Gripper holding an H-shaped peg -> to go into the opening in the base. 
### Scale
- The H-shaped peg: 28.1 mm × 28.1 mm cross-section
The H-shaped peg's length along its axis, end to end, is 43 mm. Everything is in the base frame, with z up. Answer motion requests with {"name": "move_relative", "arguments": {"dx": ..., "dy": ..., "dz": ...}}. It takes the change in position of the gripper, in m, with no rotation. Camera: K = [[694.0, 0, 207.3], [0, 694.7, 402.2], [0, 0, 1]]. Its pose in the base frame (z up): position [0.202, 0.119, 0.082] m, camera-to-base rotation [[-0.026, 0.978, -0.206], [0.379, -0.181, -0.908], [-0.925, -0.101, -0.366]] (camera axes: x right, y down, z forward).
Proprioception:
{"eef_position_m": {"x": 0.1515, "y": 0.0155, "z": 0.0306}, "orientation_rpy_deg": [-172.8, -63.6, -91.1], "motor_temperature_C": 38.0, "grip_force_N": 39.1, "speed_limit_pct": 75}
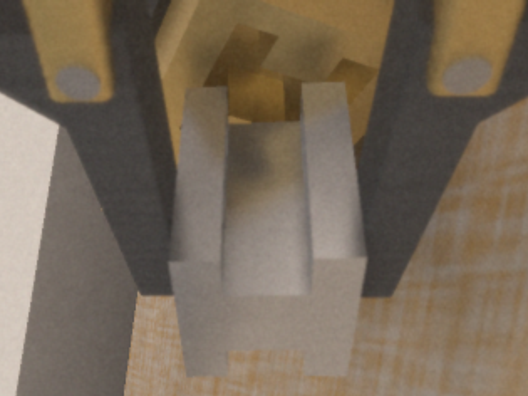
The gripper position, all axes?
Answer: {"x": 0.1515, "y": 0.0155, "z": 0.0306}
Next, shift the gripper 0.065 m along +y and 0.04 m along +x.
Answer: {"name": "move_relative", "arguments": {"dx": 0.0400, "dy": 0.0650, "dz": 0.0000}}
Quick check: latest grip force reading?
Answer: 39.1 N
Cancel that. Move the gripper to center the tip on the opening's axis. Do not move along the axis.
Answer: {"name": "move_relative", "arguments": {"dx": -0.0004, "dy": 0.0039, "dz": -0.0005}}
